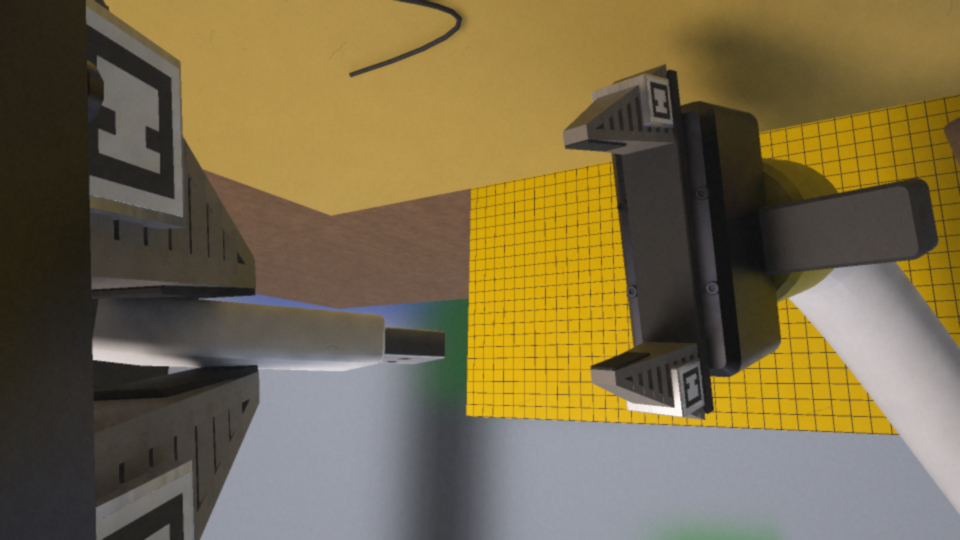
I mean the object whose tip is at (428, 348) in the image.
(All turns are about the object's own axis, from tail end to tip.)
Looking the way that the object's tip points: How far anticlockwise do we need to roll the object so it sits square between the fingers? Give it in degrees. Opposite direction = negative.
-9
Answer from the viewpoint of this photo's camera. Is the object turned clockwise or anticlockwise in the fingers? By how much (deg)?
Anticlockwise, 9 degrees
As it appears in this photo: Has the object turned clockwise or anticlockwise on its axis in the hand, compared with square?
Anticlockwise
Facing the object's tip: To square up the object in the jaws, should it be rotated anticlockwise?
Yes
